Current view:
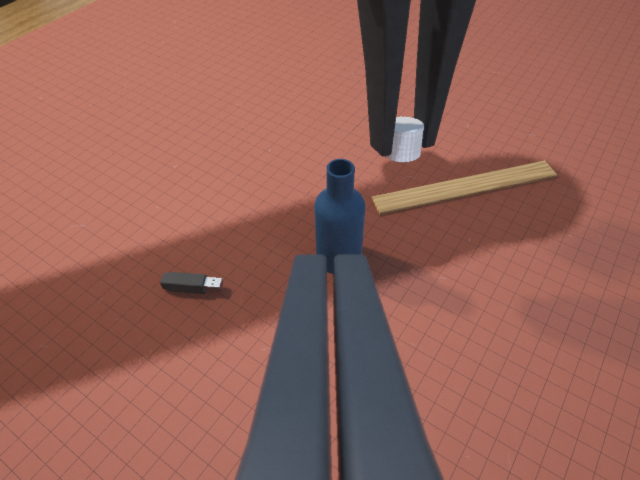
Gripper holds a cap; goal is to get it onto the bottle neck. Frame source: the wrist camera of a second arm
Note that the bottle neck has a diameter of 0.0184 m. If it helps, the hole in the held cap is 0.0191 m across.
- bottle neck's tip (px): (340, 167)
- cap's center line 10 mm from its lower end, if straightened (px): (403, 140)
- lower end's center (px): (401, 153)
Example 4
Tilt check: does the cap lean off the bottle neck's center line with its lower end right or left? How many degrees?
2 deg right
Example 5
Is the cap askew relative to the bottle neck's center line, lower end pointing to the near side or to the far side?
near side
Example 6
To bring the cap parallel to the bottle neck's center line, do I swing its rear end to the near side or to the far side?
near side
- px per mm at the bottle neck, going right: 1.6
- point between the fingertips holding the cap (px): (402, 147)
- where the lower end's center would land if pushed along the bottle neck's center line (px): (399, 168)
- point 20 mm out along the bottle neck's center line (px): (341, 142)
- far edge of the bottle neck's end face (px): (341, 158)
